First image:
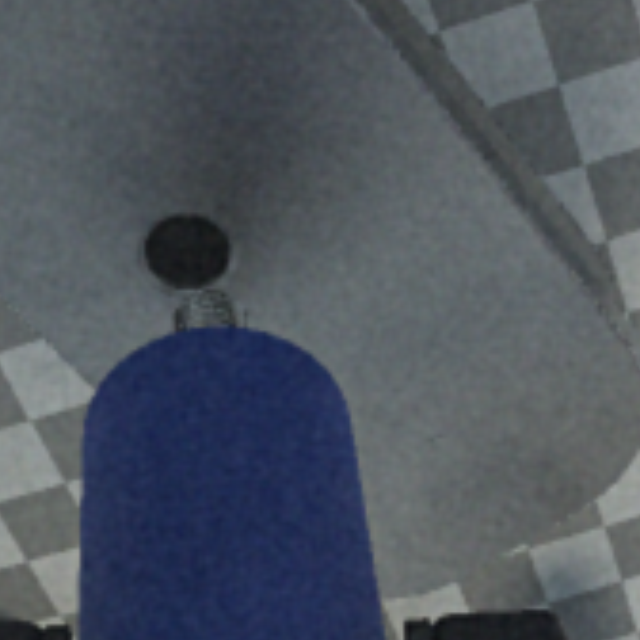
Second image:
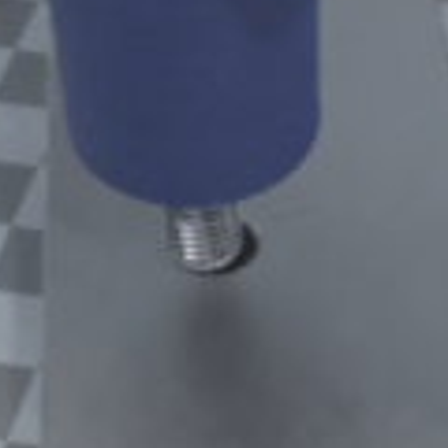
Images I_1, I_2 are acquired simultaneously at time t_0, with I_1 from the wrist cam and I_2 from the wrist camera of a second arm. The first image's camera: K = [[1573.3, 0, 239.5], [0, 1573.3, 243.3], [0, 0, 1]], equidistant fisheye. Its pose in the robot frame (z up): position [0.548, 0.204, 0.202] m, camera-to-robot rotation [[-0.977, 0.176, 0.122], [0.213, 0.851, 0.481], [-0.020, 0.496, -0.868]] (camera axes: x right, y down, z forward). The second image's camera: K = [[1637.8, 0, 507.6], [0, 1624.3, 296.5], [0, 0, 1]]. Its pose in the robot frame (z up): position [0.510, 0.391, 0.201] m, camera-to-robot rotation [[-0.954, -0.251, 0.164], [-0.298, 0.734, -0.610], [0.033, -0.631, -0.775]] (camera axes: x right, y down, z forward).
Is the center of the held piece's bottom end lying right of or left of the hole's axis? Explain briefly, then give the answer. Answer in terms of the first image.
Tip at [209, 320], hole at [187, 256]
Gap along the axis ≈ 5.4 mm
Pushed straight in, it lands at [211, 293]
Its miss has a component of 27.3 px right
Scale that way ≈ 9.54 px/mm
Offset = 27.3 / 9.54 = 2.9 mm
Final answer: Right
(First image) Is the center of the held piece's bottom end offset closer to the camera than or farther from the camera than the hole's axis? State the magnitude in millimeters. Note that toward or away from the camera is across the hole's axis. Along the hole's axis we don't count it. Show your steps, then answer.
The first image: tip at [209, 320], hole at [187, 256]
The second image: tip at [205, 243], hole at [215, 240]
Let g be the gap along the axis, d the offset away from the first image's camera, and s the offset to the right in the first image
s ≈ 2.9 mm
In the first image it looks 6.3 mm out along the axis: 0.5 g + 0.86 d - 0.01 s = 6.3
In the second image it looks -0.1 mm out along the axis: 0.66 g - 0.5 d - 0.55 s = -0.1
Solving: g = 5.4 mm, d = 4.2 mm
Final answer: Farther, 4.2 mm
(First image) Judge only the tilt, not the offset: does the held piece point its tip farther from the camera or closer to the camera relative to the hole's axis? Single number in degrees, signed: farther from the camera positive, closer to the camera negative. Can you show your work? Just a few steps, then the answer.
If it were straight, the held piece would be seen about 33° from end-on
It's seen about 32° from end-on
Its rear end leans 33 - 32 = 1° closer to the camera, so its tip points farther from the camera
Final answer: +1
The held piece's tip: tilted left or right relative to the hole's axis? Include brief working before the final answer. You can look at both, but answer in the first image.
Tip at [209, 320]
30 mm back along its center line: [221, 503]
If it were straight, that would be at [197, 505]
The difference has a component of 24.0 px right
At about 11.52 px/mm, that's 24.0 / 11.52 = 2.1 mm
Its rear end leans asin(2.1 / 30) = 4° that way, so its tip points left
Final answer: Left
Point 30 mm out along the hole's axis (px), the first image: [170, 427]
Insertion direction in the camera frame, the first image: [0.02, -0.50, 0.87]
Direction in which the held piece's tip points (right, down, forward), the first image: [-0.05, -0.49, 0.87]
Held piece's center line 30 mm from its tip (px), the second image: [189, 44]
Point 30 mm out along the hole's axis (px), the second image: [183, 43]
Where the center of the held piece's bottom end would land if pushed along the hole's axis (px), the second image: [210, 275]
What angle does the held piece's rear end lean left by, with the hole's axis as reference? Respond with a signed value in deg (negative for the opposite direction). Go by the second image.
-3
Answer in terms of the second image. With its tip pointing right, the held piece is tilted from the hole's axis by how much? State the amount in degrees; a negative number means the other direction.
-3
